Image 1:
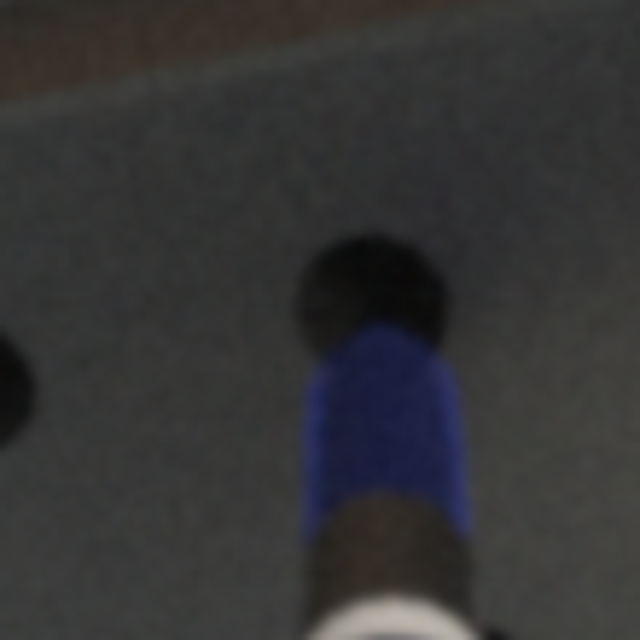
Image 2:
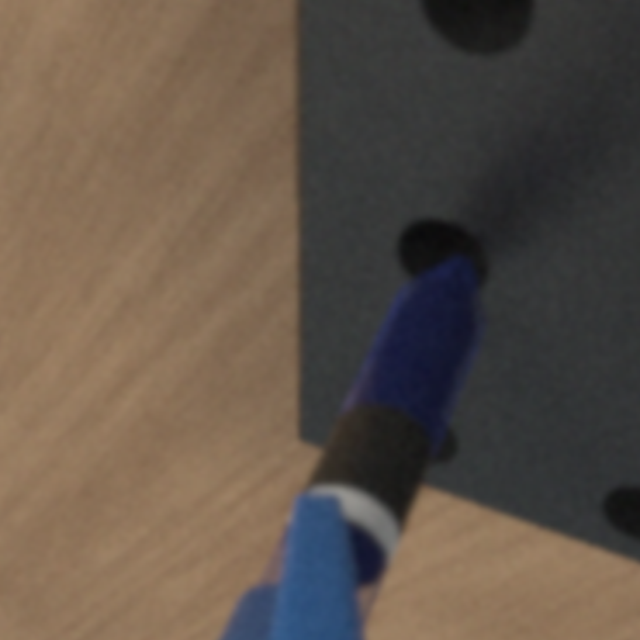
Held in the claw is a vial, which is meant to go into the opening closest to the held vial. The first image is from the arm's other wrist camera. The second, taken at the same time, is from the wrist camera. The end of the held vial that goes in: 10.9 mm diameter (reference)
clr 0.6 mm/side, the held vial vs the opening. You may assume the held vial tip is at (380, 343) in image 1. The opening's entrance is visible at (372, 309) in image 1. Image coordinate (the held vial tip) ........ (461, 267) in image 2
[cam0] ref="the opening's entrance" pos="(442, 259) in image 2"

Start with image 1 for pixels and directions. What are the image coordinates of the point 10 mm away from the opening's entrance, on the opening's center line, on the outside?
(355, 363)
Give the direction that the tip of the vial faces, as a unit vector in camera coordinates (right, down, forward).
[-0.02, -0.63, 0.78]
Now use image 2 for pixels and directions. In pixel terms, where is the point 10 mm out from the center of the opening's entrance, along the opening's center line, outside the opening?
(411, 314)
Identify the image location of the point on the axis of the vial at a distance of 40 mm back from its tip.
(359, 497)
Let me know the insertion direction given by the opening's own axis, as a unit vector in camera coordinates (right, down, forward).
[0.41, -0.78, 0.47]
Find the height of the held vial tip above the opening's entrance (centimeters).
0.0 cm
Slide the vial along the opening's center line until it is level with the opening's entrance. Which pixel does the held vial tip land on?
(462, 265)
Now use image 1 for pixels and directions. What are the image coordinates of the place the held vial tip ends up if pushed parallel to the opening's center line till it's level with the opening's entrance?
(381, 341)
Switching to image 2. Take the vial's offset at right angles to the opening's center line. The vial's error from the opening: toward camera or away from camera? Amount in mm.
Toward camera, 1 mm.
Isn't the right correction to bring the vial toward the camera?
No
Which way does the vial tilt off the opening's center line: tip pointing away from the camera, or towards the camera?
Away
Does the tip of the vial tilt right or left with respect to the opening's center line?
Left
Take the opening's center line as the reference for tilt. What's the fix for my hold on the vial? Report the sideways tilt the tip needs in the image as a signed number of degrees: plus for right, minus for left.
3°
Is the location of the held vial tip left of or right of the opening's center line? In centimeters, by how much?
Right, 0.2 cm
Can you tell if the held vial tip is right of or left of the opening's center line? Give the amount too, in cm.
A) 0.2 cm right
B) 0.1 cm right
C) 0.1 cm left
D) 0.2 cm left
A
